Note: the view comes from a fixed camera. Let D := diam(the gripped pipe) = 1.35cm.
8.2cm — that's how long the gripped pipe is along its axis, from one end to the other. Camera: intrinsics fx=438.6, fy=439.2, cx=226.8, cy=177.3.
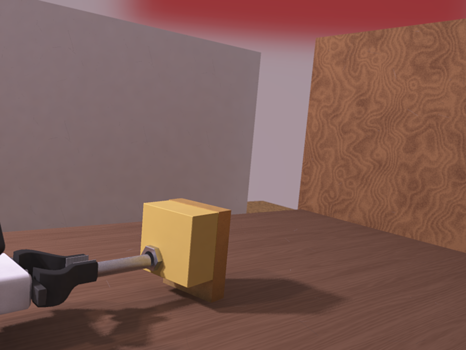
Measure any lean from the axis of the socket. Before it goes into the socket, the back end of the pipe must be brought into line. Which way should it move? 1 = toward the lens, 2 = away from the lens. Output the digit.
1
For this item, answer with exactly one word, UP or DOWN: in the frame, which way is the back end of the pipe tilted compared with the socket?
UP
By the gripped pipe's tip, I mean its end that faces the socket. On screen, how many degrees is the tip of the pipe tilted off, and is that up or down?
3.1°, down
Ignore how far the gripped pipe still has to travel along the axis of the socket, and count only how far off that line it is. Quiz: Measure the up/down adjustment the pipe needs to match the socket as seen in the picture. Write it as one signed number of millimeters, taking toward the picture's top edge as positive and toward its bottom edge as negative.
+2.1 mm
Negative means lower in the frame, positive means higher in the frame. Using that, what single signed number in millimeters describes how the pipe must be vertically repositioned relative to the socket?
+2.1 mm
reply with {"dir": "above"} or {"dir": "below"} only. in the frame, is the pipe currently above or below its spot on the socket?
{"dir": "below"}
